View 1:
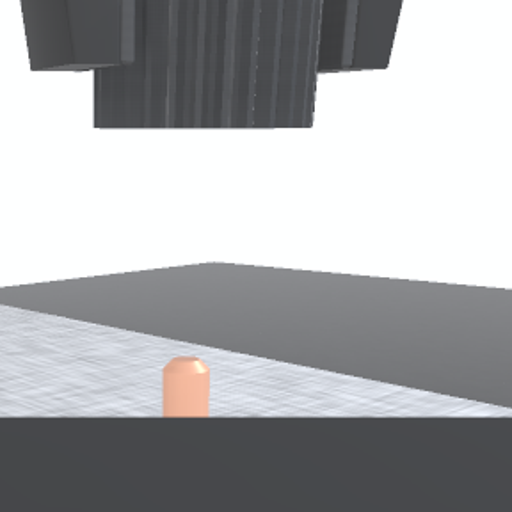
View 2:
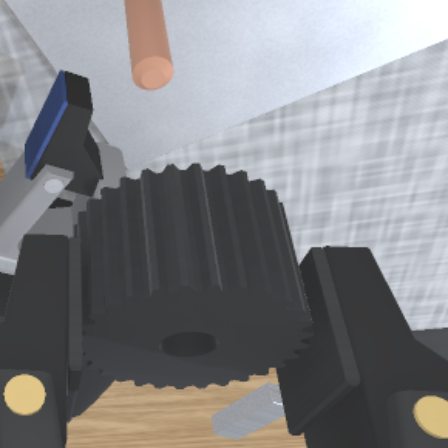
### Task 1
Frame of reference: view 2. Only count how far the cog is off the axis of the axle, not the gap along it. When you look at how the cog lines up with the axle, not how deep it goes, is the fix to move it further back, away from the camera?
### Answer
No
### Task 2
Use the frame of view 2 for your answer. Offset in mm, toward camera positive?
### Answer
-3 mm
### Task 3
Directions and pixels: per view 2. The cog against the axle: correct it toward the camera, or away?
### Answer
toward the camera
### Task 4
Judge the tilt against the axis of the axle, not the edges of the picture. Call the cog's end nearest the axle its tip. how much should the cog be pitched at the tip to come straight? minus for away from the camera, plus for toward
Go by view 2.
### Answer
-4°
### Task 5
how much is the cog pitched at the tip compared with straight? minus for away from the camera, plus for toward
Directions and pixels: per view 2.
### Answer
+4°
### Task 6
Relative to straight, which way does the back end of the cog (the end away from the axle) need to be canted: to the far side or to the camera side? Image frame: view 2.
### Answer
Camera side
